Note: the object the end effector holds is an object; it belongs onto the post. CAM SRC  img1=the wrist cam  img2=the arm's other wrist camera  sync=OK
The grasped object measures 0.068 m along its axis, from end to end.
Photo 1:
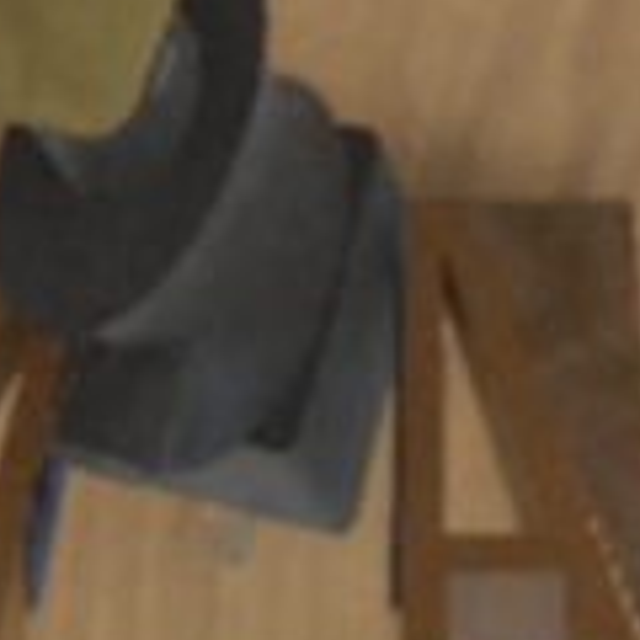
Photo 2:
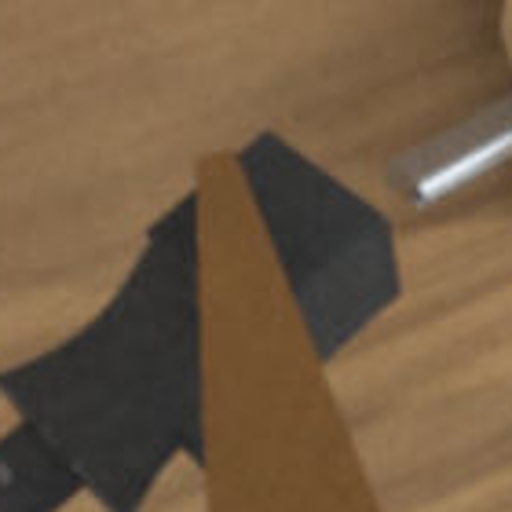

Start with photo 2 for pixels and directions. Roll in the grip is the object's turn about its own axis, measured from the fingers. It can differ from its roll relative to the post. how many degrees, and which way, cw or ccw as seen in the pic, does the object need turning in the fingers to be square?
15° ccw
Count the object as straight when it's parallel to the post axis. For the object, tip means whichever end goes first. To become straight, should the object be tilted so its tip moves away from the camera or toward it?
It should be tilted so its tip moves away from the camera.
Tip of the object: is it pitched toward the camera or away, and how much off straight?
Toward, 2°
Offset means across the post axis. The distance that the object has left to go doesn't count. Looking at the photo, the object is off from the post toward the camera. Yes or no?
Yes
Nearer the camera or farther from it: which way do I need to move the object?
Farther from it.
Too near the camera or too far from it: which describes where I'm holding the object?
Too near the camera.
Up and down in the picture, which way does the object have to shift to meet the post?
Down
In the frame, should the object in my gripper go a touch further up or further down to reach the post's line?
down
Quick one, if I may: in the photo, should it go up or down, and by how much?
Down, 1.5 mm
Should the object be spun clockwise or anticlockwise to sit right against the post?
anticlockwise
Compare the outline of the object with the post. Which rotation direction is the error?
Clockwise
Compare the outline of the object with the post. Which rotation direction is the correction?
Counterclockwise
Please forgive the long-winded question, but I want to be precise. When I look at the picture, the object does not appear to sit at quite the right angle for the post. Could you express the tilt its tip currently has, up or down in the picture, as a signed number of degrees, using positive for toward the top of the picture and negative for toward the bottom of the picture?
+11°
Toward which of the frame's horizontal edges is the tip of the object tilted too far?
Toward the top edge
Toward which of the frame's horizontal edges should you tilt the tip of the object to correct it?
Toward the bottom edge
